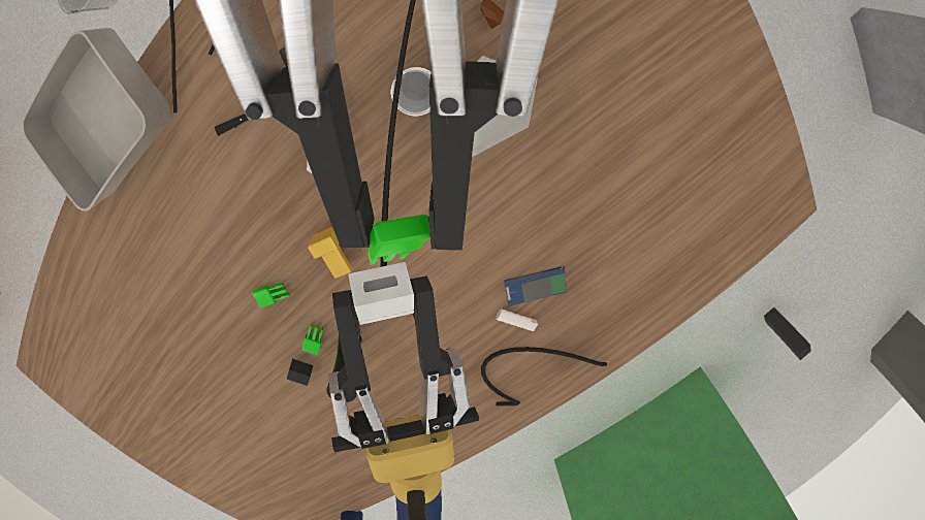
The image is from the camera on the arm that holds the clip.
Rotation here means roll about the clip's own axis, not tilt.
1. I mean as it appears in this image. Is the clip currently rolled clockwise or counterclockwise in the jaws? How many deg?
counterclockwise, 17 degrees
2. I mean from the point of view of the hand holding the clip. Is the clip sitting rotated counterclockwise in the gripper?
yes
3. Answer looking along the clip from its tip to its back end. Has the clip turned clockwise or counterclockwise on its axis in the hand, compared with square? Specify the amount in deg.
clockwise, 17 degrees
